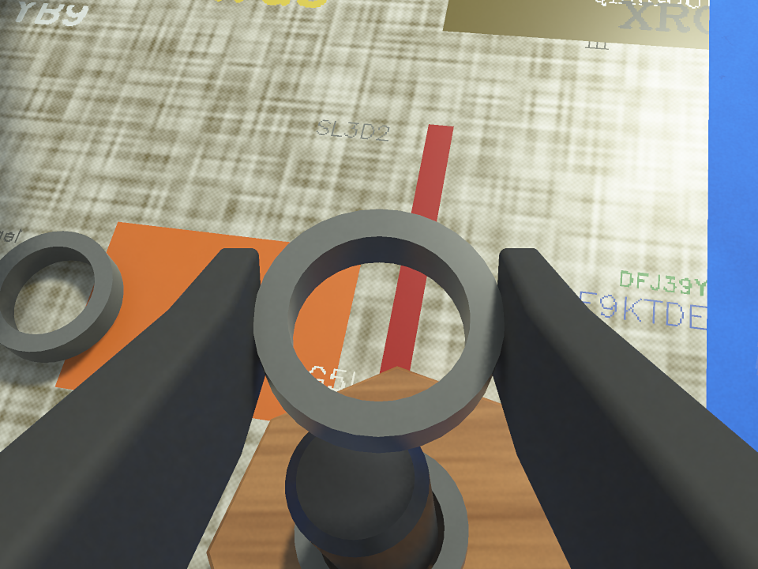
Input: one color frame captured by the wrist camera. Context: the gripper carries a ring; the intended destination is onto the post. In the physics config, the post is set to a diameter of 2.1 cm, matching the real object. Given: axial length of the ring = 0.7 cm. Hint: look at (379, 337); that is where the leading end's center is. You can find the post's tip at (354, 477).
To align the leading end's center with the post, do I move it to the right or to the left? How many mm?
left, 9.6 mm
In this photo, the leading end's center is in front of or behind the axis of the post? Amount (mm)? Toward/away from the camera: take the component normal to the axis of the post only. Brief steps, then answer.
Leading end at (379, 337), post at (354, 477)
Gap along the axis ≈ 11.9 mm
Pushed straight on, it lands at (386, 368)
Its miss has a component of 92.2 px away from the viewer
Scale that way ≈ 6.58 px/mm
Offset = 92.2 / 6.58 = 14.0 mm
So: behind, 14.0 mm
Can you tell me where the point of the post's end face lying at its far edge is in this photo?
(337, 423)
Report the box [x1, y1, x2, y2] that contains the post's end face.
[296, 420, 414, 539]
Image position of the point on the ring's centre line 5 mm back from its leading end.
(379, 321)
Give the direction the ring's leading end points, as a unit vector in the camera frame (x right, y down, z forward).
[0.00, 0.47, 0.88]
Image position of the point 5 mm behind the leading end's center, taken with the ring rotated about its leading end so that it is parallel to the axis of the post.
(375, 322)
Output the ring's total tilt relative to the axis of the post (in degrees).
6°
